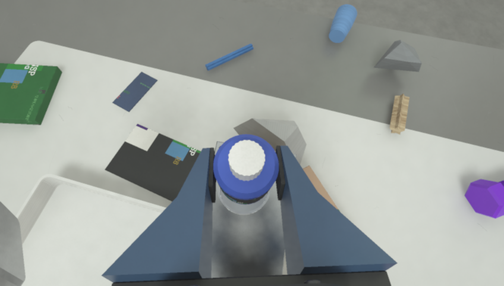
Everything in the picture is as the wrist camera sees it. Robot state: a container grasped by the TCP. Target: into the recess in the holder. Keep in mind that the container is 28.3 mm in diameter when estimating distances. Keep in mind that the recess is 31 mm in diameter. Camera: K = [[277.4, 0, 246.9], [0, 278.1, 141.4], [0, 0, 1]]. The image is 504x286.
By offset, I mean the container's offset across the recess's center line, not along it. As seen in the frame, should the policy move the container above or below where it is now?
Below
